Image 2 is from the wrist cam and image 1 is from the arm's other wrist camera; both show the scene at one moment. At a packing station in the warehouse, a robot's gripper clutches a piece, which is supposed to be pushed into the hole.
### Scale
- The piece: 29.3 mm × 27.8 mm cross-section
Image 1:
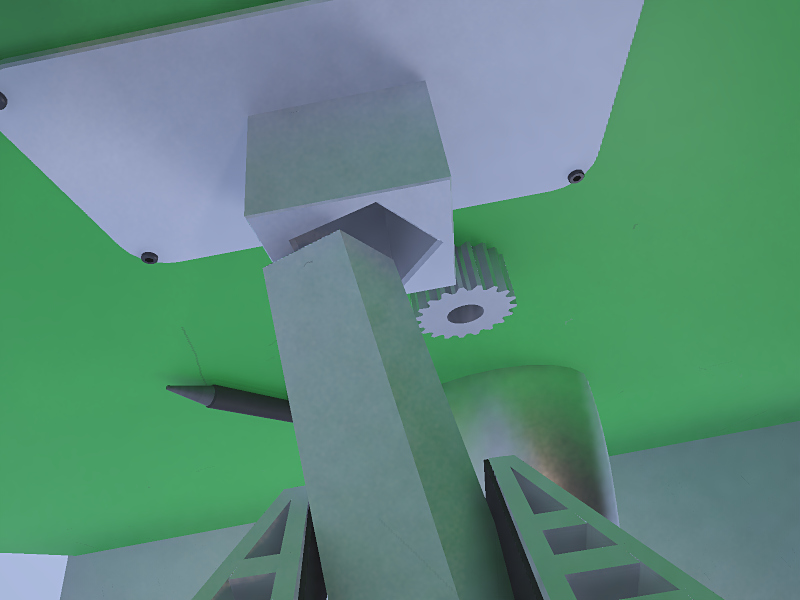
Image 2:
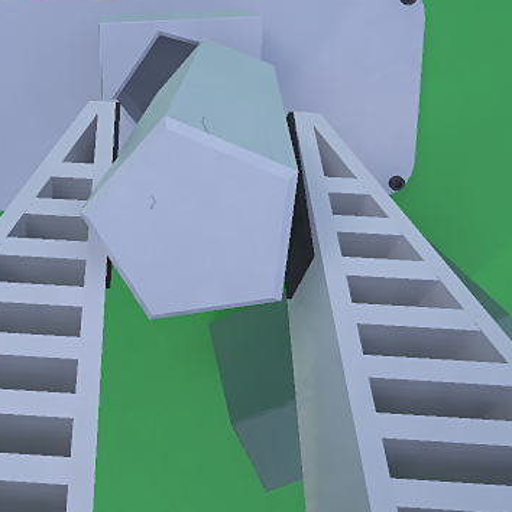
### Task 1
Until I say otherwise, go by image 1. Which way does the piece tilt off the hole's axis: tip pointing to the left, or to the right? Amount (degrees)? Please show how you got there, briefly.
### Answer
Tip at (327,273)
50 mm back along its center line: (390,496)
If it were straight, that would be at (344,508)
The difference has a component of 47.5 px to the right
At about 5.8 px/mm, that's 47.5 / 5.8 = 8.2 mm
Its rear end leans asin(8.2 / 50) = 9° that way, so its tip points to the left
=> 9° left

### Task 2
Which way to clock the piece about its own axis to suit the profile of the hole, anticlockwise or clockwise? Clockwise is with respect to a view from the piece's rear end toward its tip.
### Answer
anticlockwise

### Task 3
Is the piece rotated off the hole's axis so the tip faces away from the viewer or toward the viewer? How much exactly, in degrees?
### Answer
2° away

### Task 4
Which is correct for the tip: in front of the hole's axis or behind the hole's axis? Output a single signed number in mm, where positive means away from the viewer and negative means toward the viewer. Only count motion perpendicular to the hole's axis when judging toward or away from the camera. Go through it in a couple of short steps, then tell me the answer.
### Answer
Tip at (327,273), hole at (365,256)
Gap along the axis ≈ 2.5 mm
Pushed straight in, it lands at (326,264)
Its miss has a component of 4.4 px away from the viewer
Scale that way ≈ 2.6 px/mm
Offset = 4.4 / 2.6 = 1.7 mm
=> 1.7
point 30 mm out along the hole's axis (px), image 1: (381,378)
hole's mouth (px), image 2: (181,96)
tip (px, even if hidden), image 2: (219,96)
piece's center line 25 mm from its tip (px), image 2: (214,118)
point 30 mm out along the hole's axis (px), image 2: (192,122)
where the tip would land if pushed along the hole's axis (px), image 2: (217,94)

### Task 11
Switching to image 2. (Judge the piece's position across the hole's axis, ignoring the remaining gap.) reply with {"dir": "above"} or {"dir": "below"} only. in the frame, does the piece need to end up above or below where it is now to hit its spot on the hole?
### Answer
{"dir": "below"}

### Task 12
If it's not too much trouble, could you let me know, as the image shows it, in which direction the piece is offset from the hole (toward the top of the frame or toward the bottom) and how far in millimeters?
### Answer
Toward the top of the frame, 0.6 mm
